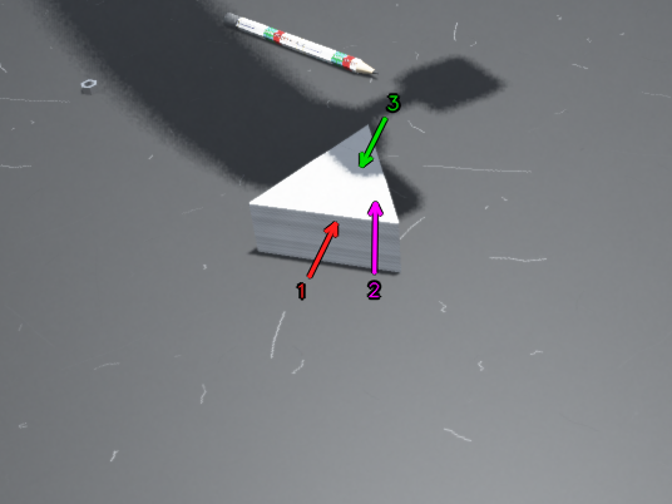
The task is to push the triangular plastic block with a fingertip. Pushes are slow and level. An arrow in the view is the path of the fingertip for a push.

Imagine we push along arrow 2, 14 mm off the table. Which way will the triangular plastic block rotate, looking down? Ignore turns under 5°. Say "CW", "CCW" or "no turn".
CCW

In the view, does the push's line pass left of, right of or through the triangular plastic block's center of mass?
Right of it

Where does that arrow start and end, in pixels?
From (374, 272) to (375, 203)
